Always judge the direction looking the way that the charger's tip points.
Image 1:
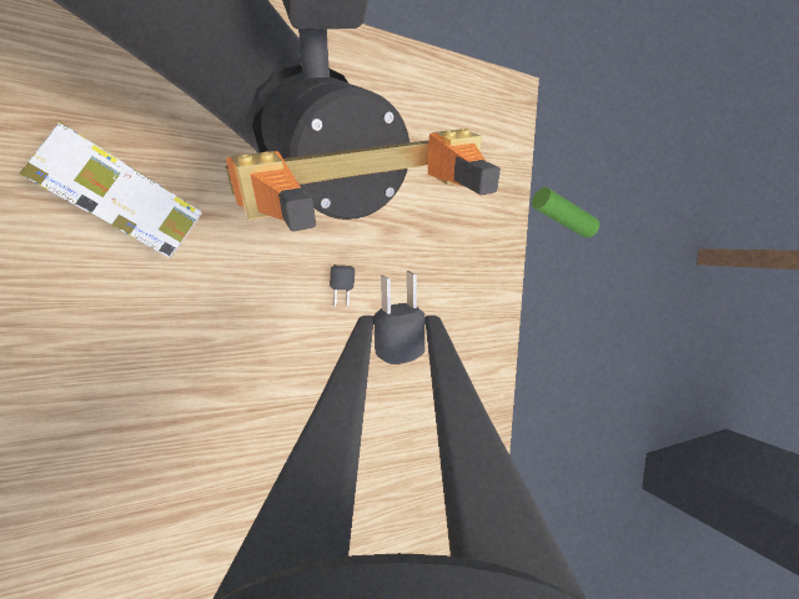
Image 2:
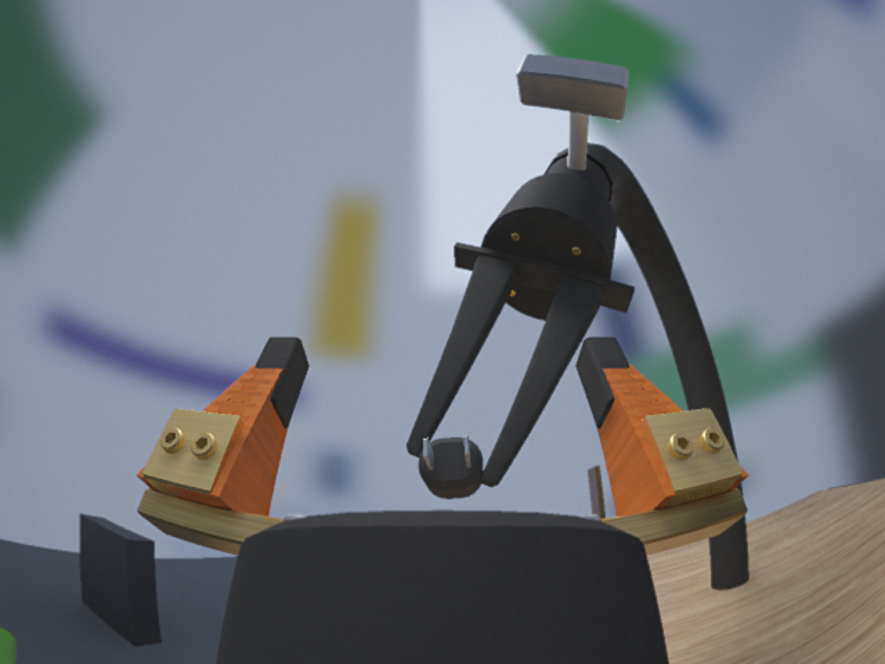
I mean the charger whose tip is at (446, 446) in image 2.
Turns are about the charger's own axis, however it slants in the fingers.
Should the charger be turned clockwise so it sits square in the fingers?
No
